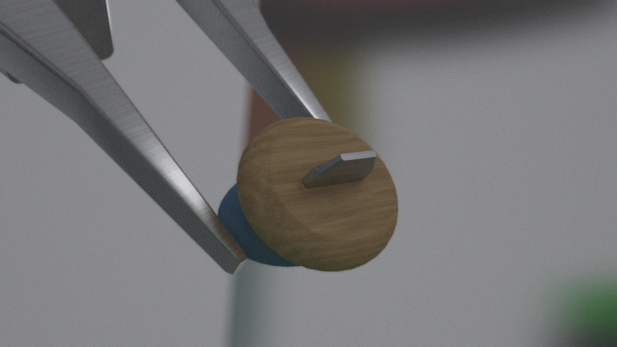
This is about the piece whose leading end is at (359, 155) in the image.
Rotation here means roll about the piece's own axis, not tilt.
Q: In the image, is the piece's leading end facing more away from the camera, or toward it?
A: Toward

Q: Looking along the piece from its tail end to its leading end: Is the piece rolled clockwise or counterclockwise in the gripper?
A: Counterclockwise
